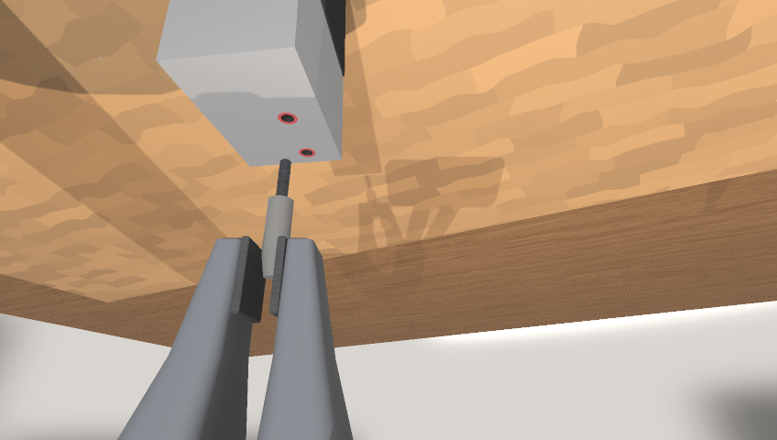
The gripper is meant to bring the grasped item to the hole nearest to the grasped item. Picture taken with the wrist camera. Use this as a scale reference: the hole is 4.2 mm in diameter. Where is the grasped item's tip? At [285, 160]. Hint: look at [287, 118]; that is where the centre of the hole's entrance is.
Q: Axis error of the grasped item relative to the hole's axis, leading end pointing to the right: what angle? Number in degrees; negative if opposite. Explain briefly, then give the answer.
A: Leading end at [285, 160]
30 mm back along its center line: [275, 251]
If it were straight, that would be at [279, 252]
The difference has a component of 3.8 px to the left
At about 3.61 px/mm, that's 3.8 / 3.61 = 1.1 mm
Its tail end leans asin(1.1 / 30) = 2° that way, so its leading end points to the right
Answer: 2

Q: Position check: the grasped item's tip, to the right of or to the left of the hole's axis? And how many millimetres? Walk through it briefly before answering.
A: Leading end at [285, 160], hole at [287, 118]
Gap along the axis ≈ 14.7 mm
Pushed straight in, it lands at [288, 121]
Its miss has a component of 1.3 px to the right
Scale that way ≈ 3.17 px/mm
Offset = 1.3 / 3.17 = 0.4 mm
Answer: Right, 0.4 mm

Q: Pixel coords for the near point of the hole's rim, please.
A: [287, 114]

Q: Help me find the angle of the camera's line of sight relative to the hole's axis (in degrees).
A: 55 degrees

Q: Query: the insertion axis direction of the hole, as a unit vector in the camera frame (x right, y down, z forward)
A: [-0.03, -0.93, 0.36]

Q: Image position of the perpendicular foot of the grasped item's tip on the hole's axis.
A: [284, 158]
